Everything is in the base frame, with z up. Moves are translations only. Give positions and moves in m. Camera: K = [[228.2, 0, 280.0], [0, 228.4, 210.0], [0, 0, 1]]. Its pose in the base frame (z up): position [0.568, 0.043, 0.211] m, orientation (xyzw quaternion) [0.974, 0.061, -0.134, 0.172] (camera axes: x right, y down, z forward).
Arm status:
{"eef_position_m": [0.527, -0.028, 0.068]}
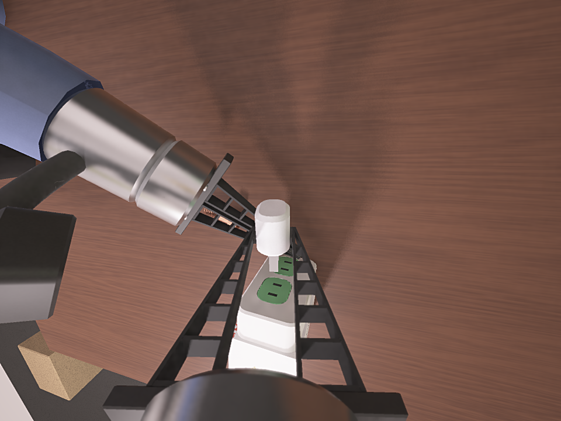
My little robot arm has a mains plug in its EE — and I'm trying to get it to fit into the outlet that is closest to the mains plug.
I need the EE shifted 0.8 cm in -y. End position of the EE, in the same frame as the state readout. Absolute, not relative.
[0.527, -0.036, 0.068]
